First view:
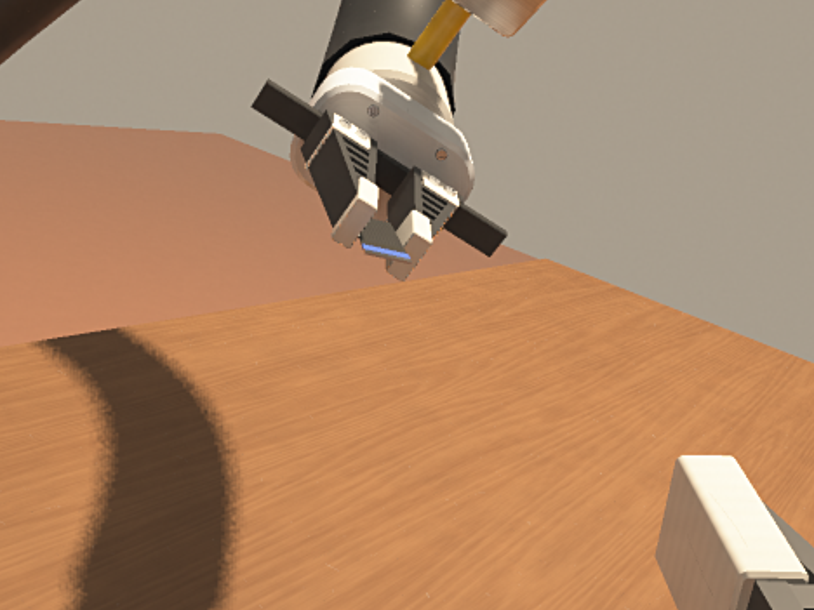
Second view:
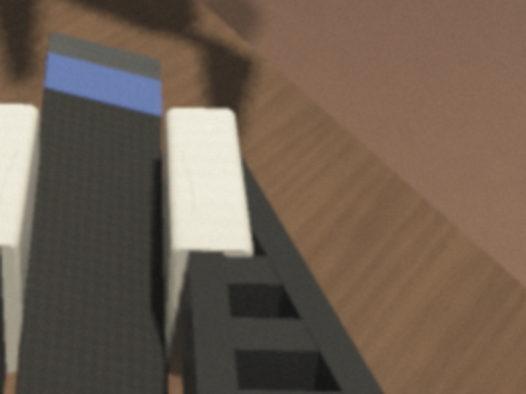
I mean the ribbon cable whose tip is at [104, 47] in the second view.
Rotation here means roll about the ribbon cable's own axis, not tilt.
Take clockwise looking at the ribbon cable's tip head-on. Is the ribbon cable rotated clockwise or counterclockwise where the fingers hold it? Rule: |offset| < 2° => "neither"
Counterclockwise
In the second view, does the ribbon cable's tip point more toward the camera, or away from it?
Away
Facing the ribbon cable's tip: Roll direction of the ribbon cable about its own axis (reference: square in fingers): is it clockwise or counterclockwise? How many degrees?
Counterclockwise, 19°
